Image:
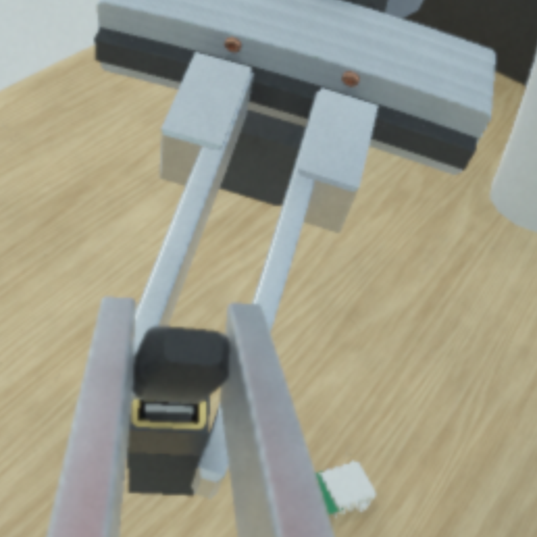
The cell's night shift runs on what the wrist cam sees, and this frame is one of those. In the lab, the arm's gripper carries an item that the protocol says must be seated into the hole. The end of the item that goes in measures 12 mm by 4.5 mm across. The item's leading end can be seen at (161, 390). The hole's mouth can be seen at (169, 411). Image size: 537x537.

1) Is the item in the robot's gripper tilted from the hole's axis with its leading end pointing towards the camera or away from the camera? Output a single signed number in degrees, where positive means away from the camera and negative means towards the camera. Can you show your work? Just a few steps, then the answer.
Leading end at (161, 390)
30 mm back along its center line: (188, 353)
If it were straight, that would be at (167, 313)
The difference has a component of 35.3 px towards the camera
At about 5.41 px/mm, that's 35.3 / 5.41 = 6.5 mm
Its rear end leans asin(6.5 / 30) = 13° that way, so its leading end points away from the camera
Answer: 13

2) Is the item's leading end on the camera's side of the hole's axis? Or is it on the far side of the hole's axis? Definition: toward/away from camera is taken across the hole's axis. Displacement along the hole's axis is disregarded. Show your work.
Leading end at (161, 390), hole at (169, 411)
Gap along the axis ≈ 6.4 mm
Pushed straight in, it lands at (160, 403)
Its miss has a component of 6.6 px away from the camera
Scale that way ≈ 4.48 px/mm
Offset = 6.6 / 4.48 = 1.5 mm
Answer: Far side

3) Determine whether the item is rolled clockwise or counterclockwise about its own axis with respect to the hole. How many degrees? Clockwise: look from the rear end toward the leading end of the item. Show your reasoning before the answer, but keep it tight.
Across its leading end, its midline runs from (131, 388) to (191, 393)
Matched to the hole, that would run from (131, 388) to (191, 393)
So it's rolled about 0°
Answer: 0 degrees

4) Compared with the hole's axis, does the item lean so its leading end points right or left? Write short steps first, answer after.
Leading end at (161, 390)
30 mm back along its center line: (188, 353)
If it were straight, that would be at (167, 313)
The difference has a component of 24.1 px right
At about 6.21 px/mm, that's 24.1 / 6.21 = 3.9 mm
Its rear end leans asin(3.9 / 30) = 7° that way, so its leading end points left
Answer: Left

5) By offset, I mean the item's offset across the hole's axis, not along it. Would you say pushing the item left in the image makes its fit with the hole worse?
Yes

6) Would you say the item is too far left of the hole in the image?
Yes

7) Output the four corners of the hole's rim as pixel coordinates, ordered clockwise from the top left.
(138, 398), (200, 400), (199, 424), (137, 421)

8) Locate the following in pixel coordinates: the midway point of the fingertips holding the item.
(178, 348)

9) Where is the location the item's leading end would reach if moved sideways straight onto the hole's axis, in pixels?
(170, 398)
